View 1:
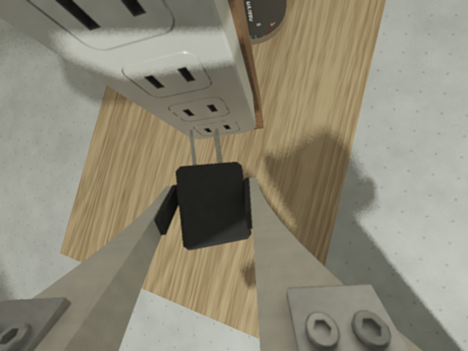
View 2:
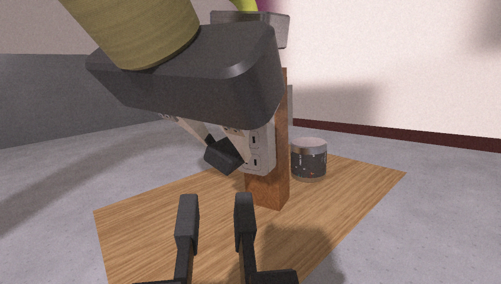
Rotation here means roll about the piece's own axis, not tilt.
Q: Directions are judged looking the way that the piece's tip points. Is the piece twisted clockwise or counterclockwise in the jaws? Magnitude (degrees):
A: Clockwise, 21 degrees

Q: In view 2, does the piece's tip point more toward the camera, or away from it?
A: Away

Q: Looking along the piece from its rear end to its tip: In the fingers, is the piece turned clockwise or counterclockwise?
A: Clockwise
